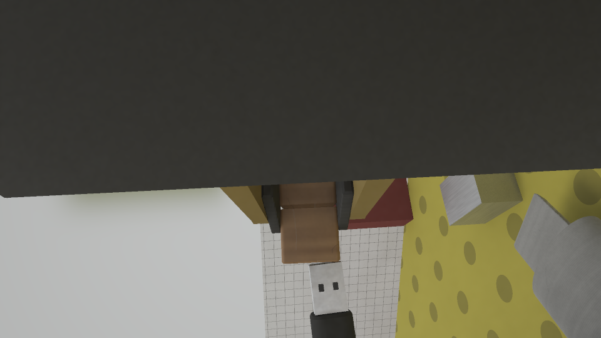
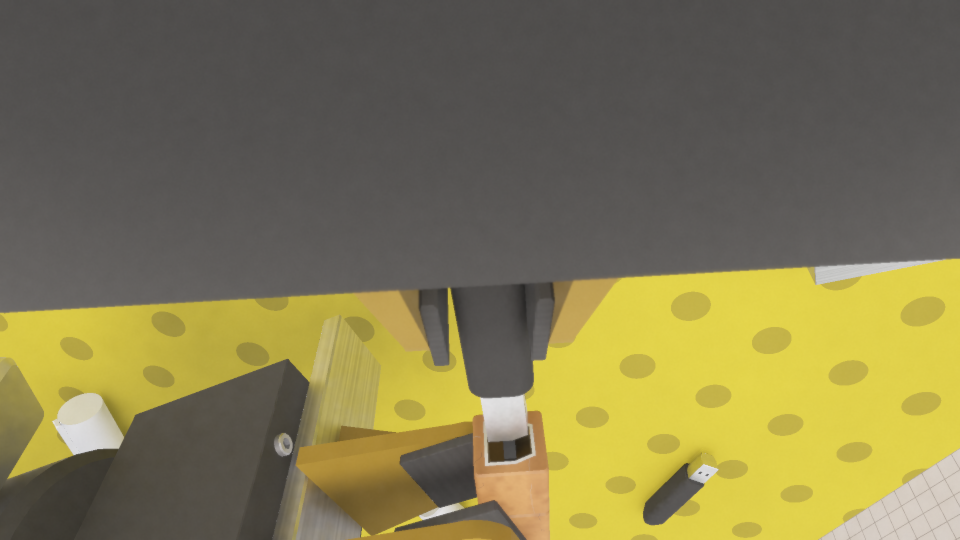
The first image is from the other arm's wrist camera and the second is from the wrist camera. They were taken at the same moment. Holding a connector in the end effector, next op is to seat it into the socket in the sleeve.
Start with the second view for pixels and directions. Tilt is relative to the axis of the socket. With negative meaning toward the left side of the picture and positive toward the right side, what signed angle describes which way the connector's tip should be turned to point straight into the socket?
-3°
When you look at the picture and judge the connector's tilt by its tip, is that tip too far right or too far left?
The tip is too far right.
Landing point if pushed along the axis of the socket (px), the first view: (323,260)
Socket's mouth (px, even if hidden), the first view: (310,260)
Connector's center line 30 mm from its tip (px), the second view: (489,297)
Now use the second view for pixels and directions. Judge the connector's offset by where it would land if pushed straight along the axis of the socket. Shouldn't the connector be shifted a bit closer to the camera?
Yes
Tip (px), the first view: (323,262)
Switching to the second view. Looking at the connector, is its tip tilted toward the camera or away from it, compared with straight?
toward
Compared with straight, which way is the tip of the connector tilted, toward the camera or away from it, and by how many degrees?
Toward the camera, 4°
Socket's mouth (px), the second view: (509,441)
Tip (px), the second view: (508,425)
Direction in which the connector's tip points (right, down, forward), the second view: [0.12, 0.82, 0.55]
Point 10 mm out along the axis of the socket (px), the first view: (313,301)
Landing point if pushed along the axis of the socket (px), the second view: (508,427)
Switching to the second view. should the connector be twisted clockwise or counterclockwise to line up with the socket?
counterclockwise
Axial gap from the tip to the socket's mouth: 0.6 mm
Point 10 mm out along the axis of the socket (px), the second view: (506,405)
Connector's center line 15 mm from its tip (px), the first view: (331,324)
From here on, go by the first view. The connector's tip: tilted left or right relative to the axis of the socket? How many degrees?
Left, 4°
